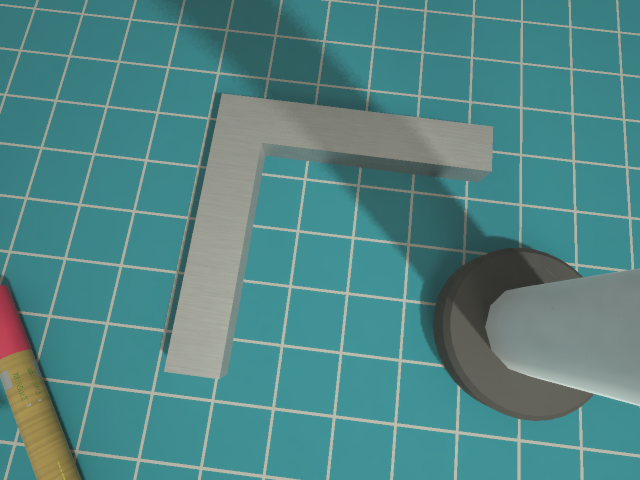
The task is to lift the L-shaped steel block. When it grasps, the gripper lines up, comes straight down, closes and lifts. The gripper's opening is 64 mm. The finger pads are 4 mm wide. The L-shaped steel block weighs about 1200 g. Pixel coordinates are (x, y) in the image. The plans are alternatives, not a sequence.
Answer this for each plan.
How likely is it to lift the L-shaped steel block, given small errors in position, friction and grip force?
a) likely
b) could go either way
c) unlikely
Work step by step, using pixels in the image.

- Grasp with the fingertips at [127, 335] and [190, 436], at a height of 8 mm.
Way in: clear.
Between the pads: nothing. They close 8 mm to the side of it.
Answer: c

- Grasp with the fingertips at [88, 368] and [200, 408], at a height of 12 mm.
Way in: clear.
Between the pads: nothing. They close 10 mm to the side of it.
Answer: c
